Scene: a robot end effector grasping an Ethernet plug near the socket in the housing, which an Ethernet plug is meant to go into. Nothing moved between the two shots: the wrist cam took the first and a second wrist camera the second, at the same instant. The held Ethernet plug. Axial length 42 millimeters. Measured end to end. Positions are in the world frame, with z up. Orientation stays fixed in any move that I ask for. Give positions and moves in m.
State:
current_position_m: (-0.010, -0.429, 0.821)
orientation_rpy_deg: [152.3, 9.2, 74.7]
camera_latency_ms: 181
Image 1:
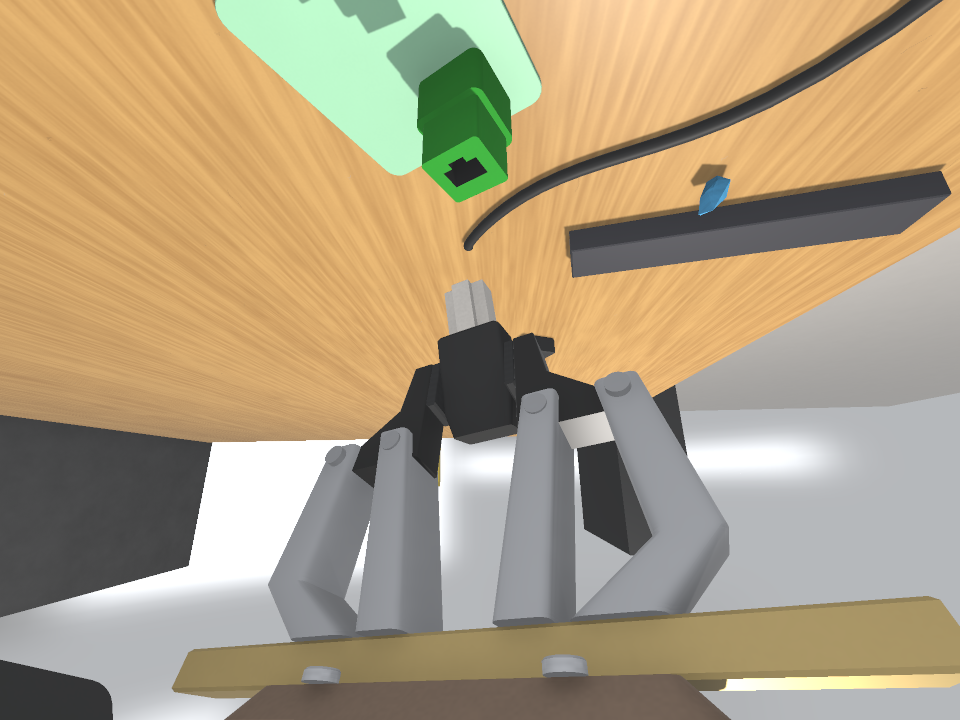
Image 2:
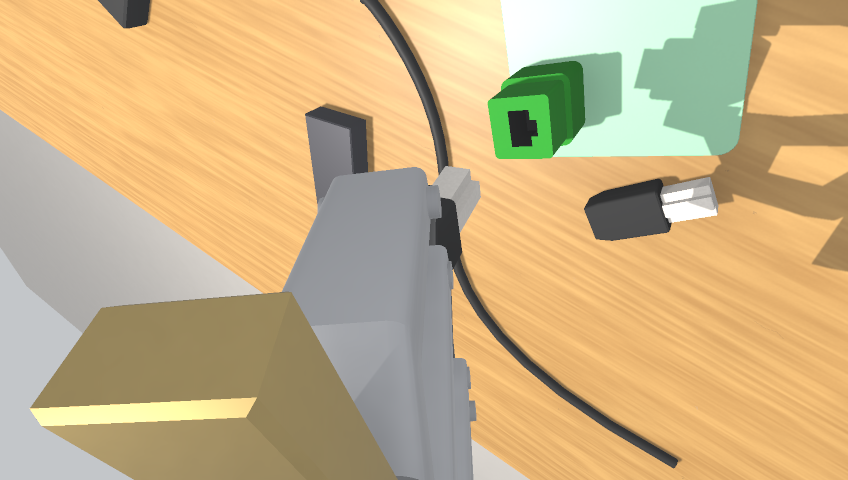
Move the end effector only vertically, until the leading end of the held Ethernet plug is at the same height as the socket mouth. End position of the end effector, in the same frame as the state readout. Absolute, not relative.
(-0.010, -0.429, 0.780)

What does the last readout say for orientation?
[152.3, 9.2, 74.7]

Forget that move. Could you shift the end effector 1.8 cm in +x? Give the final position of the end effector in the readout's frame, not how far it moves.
(0.008, -0.429, 0.821)
